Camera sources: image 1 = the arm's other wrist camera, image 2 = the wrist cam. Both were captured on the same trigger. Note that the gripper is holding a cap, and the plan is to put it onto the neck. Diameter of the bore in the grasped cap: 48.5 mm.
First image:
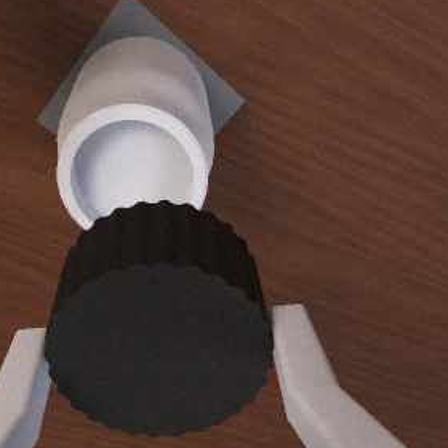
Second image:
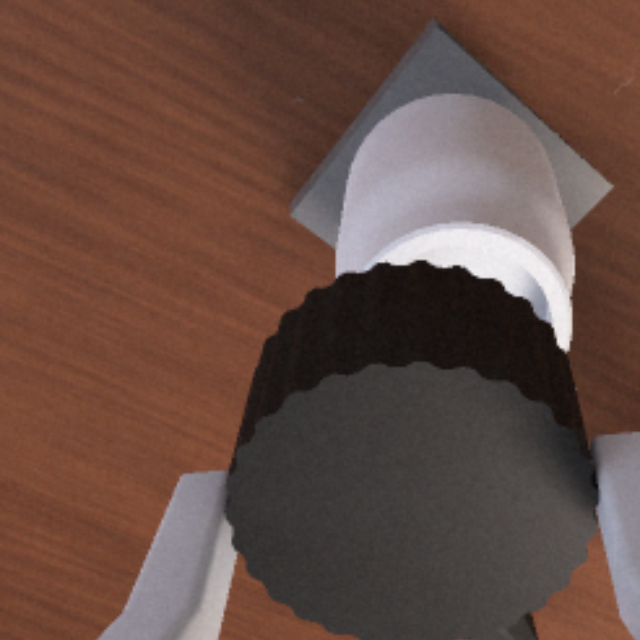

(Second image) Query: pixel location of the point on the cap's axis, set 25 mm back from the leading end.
[412, 507]

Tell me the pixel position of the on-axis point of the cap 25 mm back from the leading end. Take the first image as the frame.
[159, 352]

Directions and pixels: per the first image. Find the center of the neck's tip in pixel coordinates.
[132, 182]

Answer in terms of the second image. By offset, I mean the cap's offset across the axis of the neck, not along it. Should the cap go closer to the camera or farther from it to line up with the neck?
Farther

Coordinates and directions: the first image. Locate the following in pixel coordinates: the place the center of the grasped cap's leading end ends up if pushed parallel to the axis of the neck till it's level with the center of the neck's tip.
[160, 214]

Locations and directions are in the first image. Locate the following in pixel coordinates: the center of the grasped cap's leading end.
[159, 291]

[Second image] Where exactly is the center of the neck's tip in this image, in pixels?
[458, 333]

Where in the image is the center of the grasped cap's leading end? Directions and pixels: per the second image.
[413, 408]

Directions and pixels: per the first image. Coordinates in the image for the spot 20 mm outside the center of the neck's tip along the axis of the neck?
[129, 212]

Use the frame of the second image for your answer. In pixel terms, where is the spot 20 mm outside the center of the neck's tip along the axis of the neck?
[461, 386]

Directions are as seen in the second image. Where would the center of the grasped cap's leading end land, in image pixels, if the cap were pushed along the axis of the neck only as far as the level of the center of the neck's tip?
[414, 284]

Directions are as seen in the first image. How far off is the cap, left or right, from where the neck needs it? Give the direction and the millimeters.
9.6 mm right

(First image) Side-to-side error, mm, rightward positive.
9.6 mm
